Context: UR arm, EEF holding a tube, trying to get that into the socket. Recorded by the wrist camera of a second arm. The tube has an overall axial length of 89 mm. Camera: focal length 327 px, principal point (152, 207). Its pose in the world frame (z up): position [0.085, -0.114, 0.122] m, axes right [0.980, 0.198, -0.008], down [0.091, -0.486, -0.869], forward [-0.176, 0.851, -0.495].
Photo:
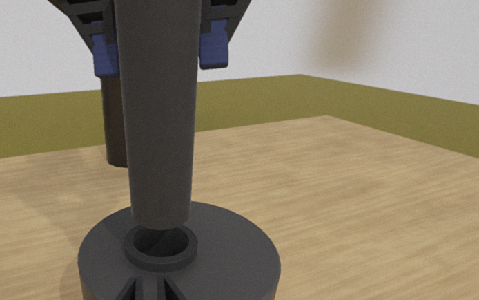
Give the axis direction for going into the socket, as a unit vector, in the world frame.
[0.00, 0.00, -1.00]
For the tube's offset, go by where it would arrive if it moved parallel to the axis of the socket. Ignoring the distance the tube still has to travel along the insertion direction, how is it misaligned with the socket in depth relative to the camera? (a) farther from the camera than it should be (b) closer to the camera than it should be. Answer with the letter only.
b
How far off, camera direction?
6.8 mm too close to the camera.
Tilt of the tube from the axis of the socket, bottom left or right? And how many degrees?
Right, 0.9 deg
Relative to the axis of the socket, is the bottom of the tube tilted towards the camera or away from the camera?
Away
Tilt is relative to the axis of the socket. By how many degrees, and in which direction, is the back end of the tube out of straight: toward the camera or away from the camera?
6.4°, toward the camera
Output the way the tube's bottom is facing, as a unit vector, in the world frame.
[0.00, 0.11, -0.99]
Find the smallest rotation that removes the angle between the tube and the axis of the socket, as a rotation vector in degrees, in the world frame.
[-7, 0, 0]
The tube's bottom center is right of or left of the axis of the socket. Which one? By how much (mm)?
0.0 mm
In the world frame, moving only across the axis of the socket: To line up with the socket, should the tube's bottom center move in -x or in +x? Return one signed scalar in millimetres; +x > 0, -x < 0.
-1.2
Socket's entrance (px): (160, 239)
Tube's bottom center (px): (160, 211)
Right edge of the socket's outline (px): (189, 239)
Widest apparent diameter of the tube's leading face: 59 px
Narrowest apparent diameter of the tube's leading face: 35 px
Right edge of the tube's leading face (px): (190, 210)
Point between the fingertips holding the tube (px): (160, 72)
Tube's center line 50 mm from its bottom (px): (159, 103)
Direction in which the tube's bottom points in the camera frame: [0.03, 0.81, 0.59]
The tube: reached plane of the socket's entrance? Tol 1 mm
No
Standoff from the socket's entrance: 20.9 mm
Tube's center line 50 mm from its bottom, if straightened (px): (161, 99)
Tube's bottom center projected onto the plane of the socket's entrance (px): (160, 247)
